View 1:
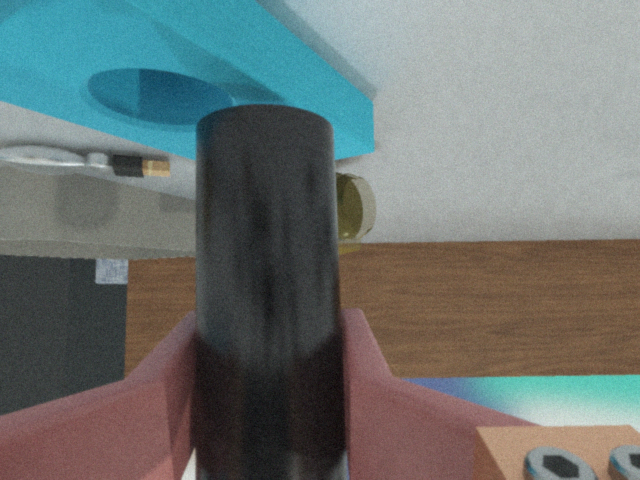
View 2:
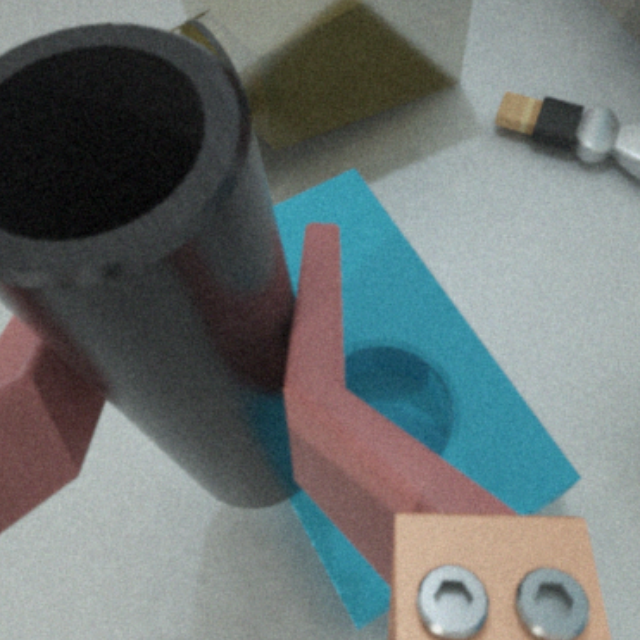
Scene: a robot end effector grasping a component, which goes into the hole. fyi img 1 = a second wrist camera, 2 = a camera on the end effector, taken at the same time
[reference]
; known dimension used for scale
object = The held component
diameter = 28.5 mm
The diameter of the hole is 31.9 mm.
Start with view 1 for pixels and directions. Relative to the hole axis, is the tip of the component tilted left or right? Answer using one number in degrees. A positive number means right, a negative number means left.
-1
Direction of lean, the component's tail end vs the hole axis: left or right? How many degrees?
right, 1 degree
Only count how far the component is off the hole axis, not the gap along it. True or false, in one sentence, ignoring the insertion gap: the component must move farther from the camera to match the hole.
True, it must move farther from the camera.
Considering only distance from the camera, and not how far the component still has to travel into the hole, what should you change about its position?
Move it farther from the camera
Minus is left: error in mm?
22.0 mm
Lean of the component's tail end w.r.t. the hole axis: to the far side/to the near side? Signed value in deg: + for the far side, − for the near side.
-1
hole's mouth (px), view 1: (164, 105)
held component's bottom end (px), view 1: (266, 134)
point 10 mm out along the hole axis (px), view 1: (163, 147)
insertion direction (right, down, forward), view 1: [-0.01, -0.99, 0.10]
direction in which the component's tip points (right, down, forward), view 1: [-0.03, -0.99, 0.12]
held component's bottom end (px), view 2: (257, 435)
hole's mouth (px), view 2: (382, 410)
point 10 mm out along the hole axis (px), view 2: (382, 394)
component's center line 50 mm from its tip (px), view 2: (201, 339)
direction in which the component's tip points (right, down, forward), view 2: [0.02, 0.48, 0.88]
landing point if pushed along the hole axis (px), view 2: (264, 450)
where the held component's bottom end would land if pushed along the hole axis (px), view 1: (266, 85)
